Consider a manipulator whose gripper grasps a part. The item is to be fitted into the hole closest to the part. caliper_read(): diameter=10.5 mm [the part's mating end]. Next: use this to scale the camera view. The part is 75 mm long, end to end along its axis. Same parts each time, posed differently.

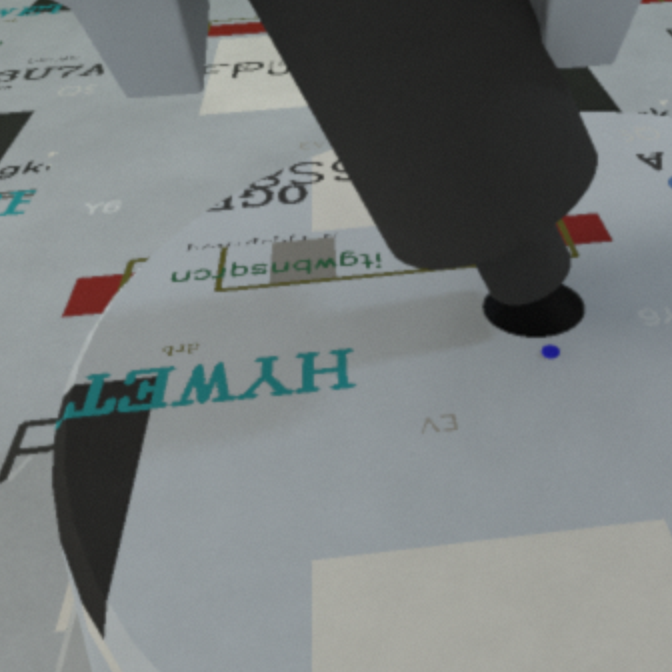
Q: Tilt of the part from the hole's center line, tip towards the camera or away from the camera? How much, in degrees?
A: away, 4°

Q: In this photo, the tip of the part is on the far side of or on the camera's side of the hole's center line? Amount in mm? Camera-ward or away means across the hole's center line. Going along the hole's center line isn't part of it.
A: far side, 0.4 mm

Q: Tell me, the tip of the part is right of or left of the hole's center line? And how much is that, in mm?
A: left, 0.3 mm
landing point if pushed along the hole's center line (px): (530, 304)

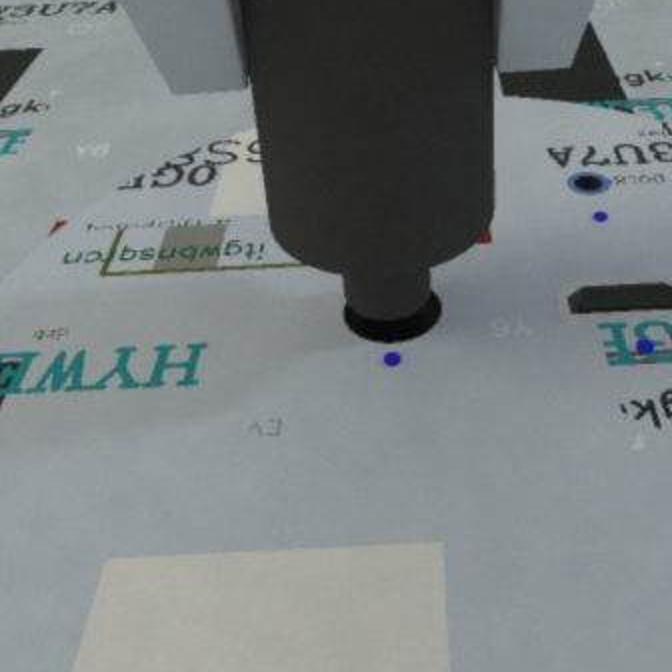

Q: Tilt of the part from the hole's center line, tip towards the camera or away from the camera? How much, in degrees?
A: 0°

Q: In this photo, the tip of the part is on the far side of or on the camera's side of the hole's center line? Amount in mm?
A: camera's side, 0.2 mm

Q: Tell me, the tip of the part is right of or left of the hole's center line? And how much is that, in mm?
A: left, 0.4 mm
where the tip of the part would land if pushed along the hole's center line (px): (389, 310)

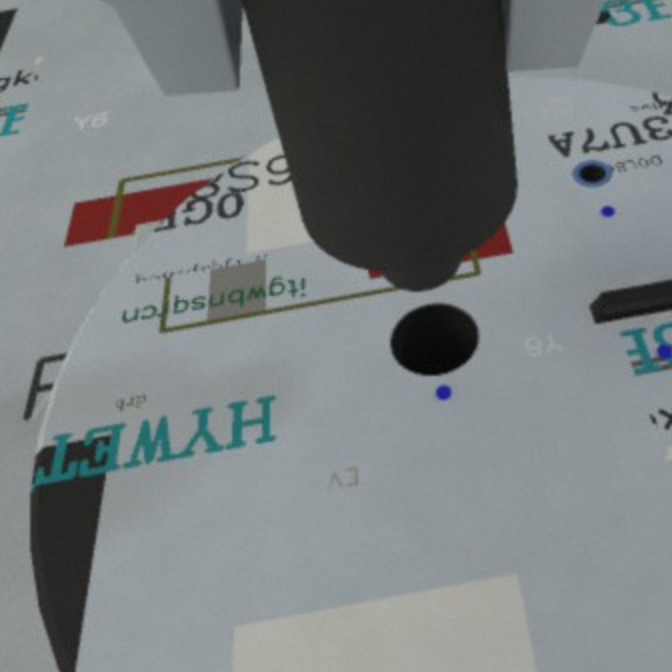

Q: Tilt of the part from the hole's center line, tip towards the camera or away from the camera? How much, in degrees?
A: 0°

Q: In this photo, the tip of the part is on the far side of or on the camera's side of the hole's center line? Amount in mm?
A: far side, 0.2 mm

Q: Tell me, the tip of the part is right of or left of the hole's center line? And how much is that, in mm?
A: right, 0.1 mm
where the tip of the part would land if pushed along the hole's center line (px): (435, 337)
